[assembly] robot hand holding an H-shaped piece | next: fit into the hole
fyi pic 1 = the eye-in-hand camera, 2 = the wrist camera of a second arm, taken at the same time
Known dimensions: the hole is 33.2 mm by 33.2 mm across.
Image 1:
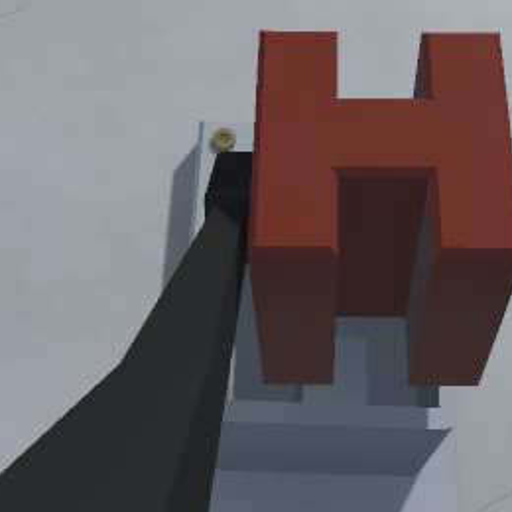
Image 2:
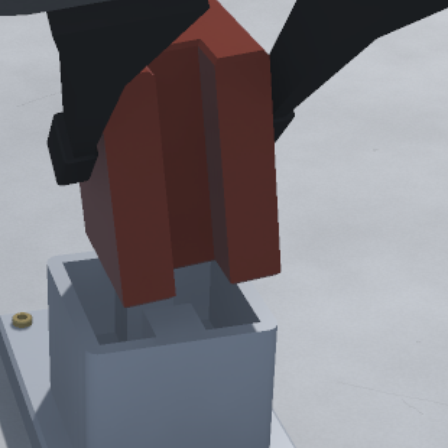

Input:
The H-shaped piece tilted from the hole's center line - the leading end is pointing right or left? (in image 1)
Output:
right
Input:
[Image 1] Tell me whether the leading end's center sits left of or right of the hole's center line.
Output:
right
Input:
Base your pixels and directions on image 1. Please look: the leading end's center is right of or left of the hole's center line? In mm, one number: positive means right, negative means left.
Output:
4.3
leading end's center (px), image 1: (368, 285)
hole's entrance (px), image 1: (335, 300)
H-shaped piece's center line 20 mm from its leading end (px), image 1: (373, 230)
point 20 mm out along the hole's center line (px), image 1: (349, 253)
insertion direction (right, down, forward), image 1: [-0.10, 0.58, 0.81]
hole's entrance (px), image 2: (158, 291)
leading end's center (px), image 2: (180, 255)
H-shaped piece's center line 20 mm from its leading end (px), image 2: (172, 168)
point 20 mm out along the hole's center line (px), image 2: (160, 205)
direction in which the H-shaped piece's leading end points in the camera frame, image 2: [0.07, 0.86, 0.51]
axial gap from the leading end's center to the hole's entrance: 7.9 mm
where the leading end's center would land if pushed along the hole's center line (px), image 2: (179, 289)
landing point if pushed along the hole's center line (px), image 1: (362, 303)
